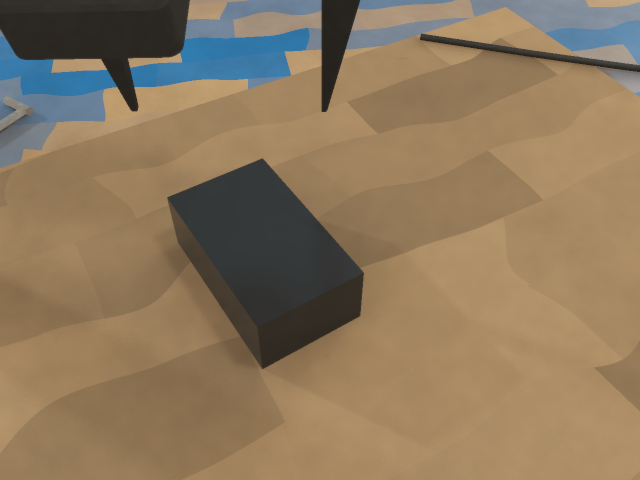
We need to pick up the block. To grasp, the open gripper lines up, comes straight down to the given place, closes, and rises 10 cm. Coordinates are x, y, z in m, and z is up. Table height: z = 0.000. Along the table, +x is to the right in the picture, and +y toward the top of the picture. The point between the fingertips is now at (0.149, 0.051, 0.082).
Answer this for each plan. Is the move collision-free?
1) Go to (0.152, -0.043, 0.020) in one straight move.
No
